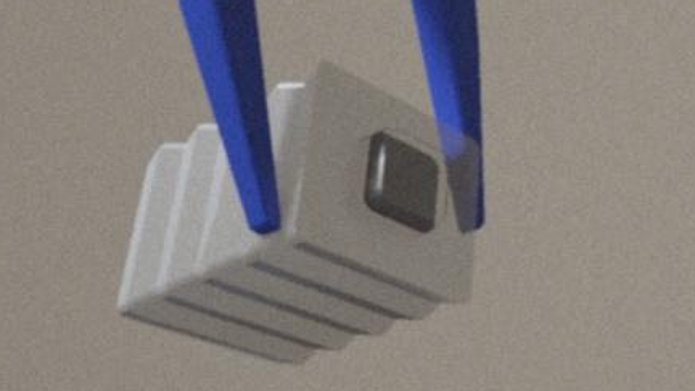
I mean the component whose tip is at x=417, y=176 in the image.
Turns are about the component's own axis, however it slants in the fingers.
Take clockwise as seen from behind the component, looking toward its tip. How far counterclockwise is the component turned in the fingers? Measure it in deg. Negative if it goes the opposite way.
20
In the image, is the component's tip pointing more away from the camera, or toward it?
Toward
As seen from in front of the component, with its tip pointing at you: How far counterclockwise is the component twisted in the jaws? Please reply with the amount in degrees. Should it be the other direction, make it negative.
-20
